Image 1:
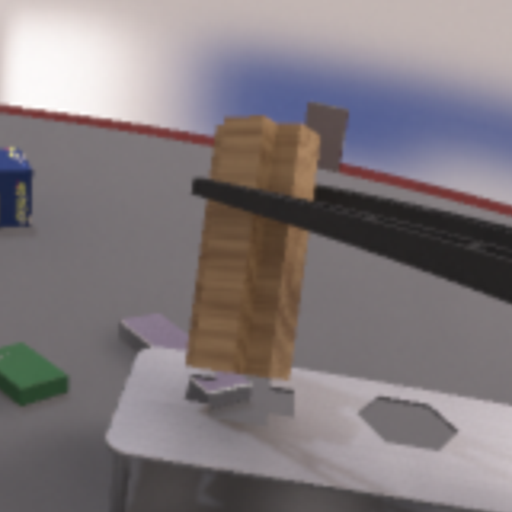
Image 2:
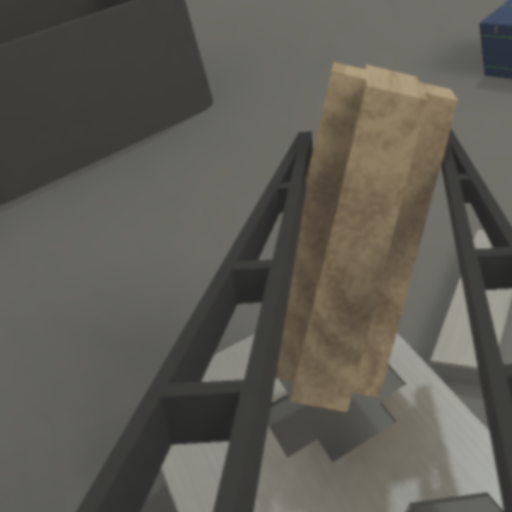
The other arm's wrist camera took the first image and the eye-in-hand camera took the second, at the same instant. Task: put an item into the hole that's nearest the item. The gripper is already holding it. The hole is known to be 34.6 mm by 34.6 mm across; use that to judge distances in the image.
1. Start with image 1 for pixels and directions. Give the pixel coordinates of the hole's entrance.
(241, 394)

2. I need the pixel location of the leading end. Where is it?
(236, 373)

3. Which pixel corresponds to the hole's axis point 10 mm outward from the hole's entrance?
(245, 367)

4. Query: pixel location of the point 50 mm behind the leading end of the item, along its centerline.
(257, 216)

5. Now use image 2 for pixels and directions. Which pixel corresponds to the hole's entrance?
(333, 397)

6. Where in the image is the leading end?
(322, 371)

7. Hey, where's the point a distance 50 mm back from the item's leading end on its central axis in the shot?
(366, 191)

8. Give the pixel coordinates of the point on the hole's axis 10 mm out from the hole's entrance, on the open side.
(326, 368)

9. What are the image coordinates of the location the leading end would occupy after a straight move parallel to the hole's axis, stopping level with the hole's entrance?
(327, 392)

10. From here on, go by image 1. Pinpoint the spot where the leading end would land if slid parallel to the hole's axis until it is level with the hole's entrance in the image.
(233, 394)

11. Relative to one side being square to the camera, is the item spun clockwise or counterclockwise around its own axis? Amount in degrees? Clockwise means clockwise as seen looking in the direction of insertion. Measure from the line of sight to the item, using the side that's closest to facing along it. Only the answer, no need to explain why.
Clockwise, 30.1°

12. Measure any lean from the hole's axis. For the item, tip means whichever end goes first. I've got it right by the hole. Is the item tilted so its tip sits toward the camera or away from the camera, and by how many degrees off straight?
Tip toward the camera, 26.6°

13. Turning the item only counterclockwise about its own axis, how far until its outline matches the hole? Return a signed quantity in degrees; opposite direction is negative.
+29.8

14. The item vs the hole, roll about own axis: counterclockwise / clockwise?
Clockwise

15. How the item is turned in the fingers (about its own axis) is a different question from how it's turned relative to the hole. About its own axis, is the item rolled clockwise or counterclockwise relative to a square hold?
Counterclockwise

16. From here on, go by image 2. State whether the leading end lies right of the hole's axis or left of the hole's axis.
Left
